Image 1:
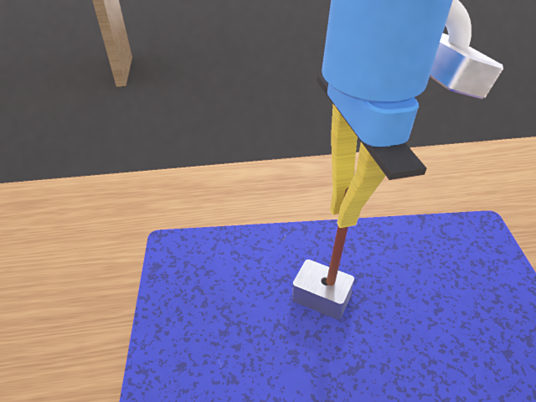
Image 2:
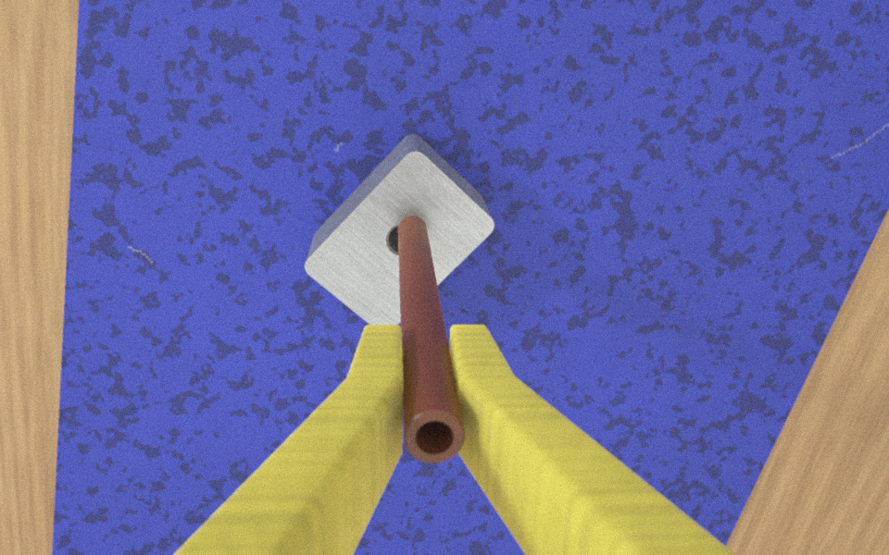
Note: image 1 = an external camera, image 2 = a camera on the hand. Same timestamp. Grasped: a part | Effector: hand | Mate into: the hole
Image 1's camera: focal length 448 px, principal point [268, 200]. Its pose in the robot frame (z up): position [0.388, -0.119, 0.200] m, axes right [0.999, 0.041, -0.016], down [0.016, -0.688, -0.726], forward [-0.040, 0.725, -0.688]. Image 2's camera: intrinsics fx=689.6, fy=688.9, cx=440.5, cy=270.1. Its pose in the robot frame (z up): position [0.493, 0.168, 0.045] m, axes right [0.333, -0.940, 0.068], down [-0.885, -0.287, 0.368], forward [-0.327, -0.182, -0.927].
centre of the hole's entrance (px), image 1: [326, 281]
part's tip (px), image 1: [330, 281]
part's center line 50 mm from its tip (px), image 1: [338, 247]
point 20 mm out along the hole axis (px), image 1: [327, 268]
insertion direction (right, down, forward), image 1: [0.02, 0.73, 0.69]
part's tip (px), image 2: [412, 229]
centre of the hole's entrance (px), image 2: [403, 240]
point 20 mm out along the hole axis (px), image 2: [404, 263]
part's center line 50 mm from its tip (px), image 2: [418, 284]
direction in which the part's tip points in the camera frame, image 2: [-0.07, -0.31, 0.95]
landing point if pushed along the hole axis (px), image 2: [412, 228]
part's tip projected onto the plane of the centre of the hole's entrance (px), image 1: [330, 282]
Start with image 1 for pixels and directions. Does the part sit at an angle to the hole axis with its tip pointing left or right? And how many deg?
left, 3°
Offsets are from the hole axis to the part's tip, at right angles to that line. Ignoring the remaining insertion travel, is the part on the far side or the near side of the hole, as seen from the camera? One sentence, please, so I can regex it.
It is on the near side.
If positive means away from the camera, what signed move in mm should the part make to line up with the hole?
+1 mm
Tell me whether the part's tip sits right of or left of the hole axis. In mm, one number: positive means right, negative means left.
5
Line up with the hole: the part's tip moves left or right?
left
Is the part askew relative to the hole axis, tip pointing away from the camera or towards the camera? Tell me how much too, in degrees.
towards, 2°
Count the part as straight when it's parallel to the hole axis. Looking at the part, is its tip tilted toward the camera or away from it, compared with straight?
toward
